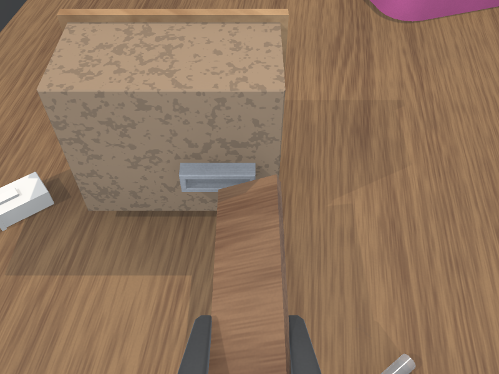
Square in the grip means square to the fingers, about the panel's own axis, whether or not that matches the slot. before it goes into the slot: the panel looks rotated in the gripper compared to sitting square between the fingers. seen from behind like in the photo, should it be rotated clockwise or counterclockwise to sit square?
clockwise
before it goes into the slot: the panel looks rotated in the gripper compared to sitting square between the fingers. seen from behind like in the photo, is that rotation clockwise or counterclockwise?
counterclockwise
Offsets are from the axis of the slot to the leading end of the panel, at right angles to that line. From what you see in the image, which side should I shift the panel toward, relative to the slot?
The left
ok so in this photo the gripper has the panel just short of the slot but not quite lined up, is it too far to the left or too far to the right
too far to the right
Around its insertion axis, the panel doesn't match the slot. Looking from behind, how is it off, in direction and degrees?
Counter-clockwise by 22°
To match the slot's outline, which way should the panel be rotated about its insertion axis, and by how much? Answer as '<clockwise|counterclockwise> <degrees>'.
clockwise 22
